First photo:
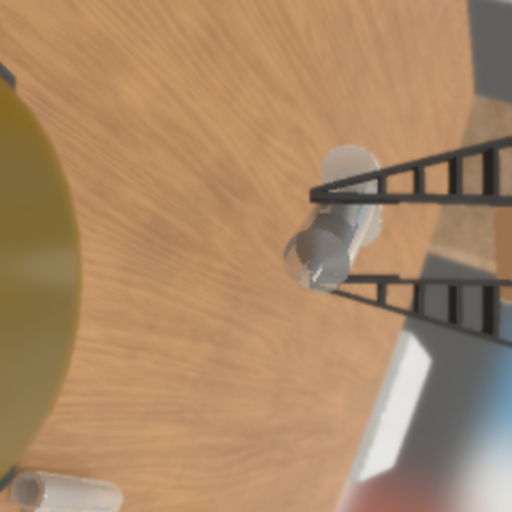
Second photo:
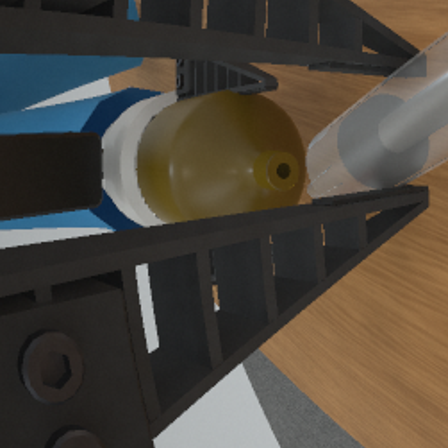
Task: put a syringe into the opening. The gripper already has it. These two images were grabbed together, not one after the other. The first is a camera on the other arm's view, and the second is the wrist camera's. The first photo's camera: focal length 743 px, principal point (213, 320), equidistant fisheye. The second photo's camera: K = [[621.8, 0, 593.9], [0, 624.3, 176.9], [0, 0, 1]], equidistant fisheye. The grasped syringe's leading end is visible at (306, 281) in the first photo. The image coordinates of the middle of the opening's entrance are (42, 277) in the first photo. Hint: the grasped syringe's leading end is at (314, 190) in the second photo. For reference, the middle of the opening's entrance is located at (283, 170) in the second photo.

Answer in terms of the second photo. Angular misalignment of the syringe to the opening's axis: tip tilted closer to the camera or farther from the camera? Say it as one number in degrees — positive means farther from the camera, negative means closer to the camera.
2

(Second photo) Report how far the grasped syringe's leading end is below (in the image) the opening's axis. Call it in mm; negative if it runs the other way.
3.7

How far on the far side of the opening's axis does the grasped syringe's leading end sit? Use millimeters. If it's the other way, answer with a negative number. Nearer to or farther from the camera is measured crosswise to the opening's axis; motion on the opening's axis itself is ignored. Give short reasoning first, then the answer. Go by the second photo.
The second photo: tip at (314, 190), opening at (283, 170)
The first photo: tip at (306, 281), opening at (42, 277)
Let g be the gap along the axis, d the offset away from the second photo's camera, and s the offset downward in the second photo
s ≈ 3.7 mm
In the second photo it looks 5.8 mm out along the axis: 0.45 g + 0.89 d - 0.02 s = 5.8
In the first photo it looks 51.9 mm out along the axis: 0.55 g - 0.83 d + 0.12 s = 51.9
Solving: g = 58.7 mm, d = -23.1 mm
Answer: -23.1
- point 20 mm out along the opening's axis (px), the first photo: (110, 277)
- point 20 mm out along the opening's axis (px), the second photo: (318, 173)
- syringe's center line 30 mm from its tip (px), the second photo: (407, 125)
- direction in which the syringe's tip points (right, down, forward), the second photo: [-0.77, 0.33, 0.54]
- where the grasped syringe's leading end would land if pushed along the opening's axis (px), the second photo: (206, 178)
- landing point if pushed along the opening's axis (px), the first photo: (199, 281)

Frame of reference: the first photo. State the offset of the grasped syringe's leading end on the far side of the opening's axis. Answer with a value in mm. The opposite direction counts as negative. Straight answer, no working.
-23.4

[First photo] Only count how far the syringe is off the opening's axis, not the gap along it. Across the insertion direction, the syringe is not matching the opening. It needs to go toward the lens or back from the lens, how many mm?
Back from the lens, 23.4 mm.

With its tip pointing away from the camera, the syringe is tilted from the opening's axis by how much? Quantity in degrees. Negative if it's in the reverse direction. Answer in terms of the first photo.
-1

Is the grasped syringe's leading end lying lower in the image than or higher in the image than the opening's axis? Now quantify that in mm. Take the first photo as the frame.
lower, 0.5 mm
